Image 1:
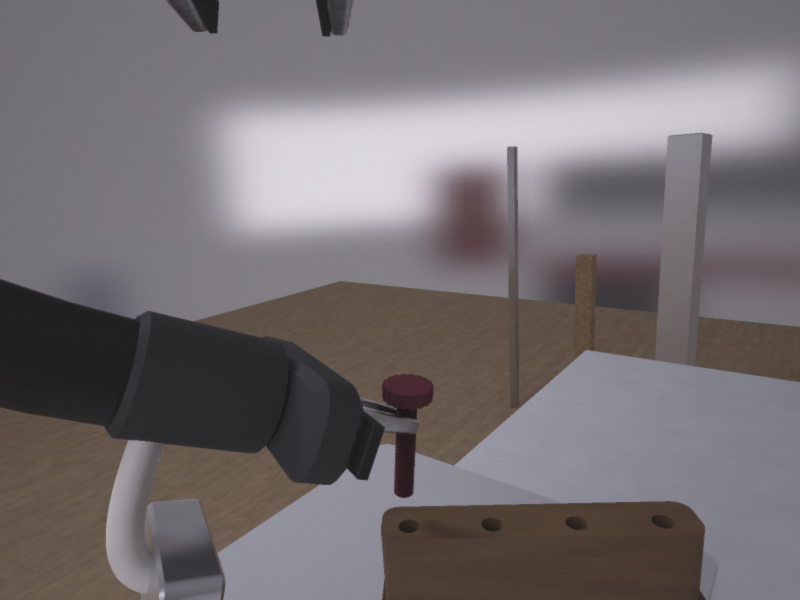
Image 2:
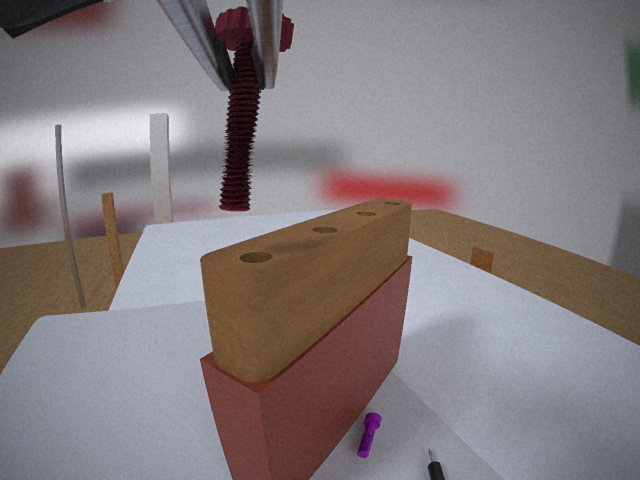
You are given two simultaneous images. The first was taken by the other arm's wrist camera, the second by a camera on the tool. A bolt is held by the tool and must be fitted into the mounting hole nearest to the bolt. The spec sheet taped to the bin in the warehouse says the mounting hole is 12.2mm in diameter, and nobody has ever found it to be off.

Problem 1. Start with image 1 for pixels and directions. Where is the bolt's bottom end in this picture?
(403, 492)

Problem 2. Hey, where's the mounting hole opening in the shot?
(408, 526)

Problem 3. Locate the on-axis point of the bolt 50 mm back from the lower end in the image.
(406, 416)

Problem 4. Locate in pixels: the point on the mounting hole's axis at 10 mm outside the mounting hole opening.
(407, 511)

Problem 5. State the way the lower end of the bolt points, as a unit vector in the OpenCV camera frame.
[-0.03, 0.96, 0.28]

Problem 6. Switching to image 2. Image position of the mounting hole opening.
(256, 257)

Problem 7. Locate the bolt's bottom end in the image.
(234, 209)

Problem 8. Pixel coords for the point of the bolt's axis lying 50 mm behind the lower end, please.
(247, 72)

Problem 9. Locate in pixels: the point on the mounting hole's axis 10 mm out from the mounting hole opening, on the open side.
(254, 230)

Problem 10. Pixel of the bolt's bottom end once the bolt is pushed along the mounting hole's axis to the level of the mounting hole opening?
(236, 254)

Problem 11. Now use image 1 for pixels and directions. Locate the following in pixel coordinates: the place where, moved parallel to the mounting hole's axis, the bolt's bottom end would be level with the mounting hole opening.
(405, 517)

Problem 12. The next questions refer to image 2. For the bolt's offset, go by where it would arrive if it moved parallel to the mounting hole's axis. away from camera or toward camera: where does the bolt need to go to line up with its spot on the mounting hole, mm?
toward camera, 4 mm

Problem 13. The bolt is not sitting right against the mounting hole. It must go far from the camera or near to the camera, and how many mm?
Near to the camera, by 4 mm.

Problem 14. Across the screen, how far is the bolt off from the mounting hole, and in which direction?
7 mm to the left

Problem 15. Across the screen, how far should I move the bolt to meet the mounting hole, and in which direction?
7 mm to the right

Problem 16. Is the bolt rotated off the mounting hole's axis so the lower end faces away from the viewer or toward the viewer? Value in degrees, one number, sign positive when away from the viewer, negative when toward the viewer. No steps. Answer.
-2

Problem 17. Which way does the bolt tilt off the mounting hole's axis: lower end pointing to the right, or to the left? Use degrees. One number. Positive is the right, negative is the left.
-6

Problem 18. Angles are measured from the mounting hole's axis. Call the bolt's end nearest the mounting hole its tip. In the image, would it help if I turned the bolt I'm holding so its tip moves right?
Yes

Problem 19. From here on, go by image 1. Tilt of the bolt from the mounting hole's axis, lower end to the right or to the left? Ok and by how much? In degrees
Left, 5 degrees

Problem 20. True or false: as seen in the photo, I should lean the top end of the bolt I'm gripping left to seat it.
True
